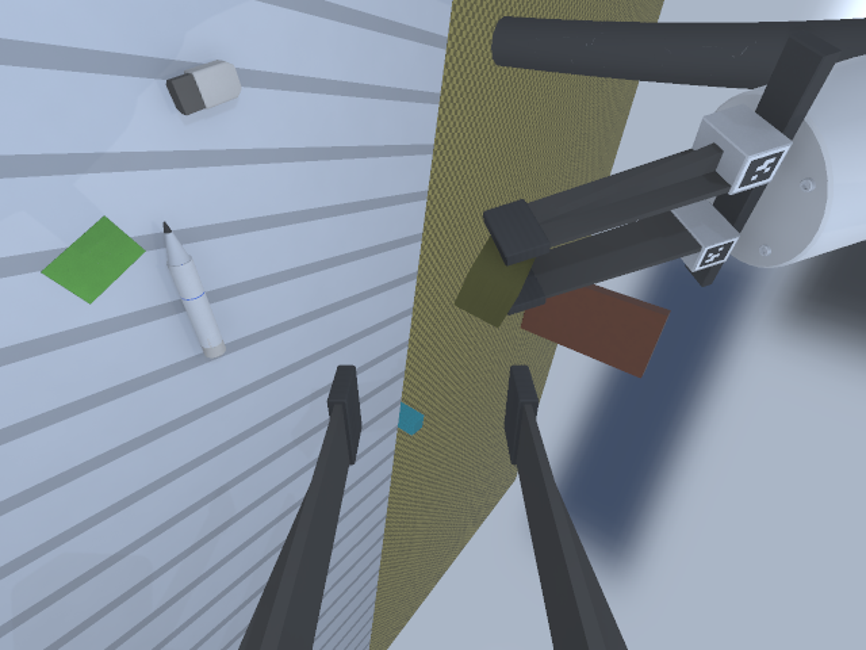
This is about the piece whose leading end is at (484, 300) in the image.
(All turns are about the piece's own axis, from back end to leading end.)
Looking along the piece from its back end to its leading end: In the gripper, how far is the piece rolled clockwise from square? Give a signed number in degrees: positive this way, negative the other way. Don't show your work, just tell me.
-20.5
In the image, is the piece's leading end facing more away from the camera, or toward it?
Toward
